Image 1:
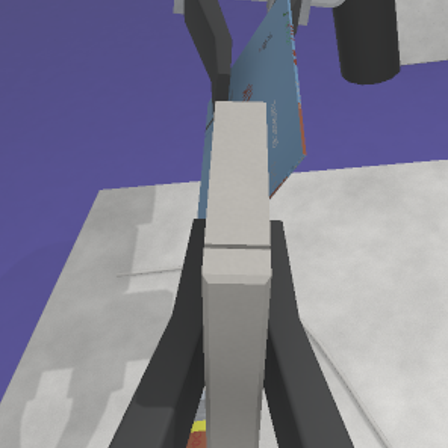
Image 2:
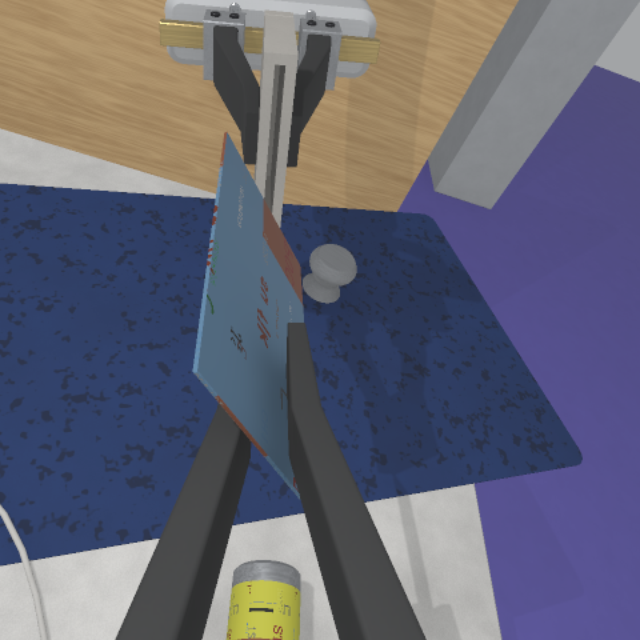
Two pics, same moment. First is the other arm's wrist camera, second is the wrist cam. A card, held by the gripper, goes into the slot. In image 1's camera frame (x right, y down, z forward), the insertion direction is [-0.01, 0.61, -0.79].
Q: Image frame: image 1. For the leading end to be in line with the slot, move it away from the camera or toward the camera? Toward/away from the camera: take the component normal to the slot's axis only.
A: Toward

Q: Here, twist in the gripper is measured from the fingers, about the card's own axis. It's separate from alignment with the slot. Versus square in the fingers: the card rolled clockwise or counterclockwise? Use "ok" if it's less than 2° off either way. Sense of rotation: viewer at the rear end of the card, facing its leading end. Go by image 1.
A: Counterclockwise

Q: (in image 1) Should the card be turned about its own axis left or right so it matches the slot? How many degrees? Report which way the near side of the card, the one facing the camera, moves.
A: Left, 29°
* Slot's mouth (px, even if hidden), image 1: (237, 220)
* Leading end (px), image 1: (243, 230)
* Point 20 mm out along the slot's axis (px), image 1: (239, 160)
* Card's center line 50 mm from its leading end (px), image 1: (244, 108)
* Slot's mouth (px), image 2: (272, 154)
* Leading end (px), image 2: (265, 204)
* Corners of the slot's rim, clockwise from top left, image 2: (274, 64), (285, 65), (270, 228), (261, 227)
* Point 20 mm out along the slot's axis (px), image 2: (273, 189)
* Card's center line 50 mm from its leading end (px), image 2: (265, 320)
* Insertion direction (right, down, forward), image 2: [-0.04, -0.62, 0.78]
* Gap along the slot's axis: 0.0091 m
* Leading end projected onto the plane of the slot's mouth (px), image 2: (265, 189)
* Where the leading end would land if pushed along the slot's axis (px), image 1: (242, 259)

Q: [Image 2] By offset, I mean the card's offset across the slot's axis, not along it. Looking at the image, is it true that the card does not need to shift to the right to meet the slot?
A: No

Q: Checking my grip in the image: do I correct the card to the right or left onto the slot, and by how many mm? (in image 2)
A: Right, 2.2 mm
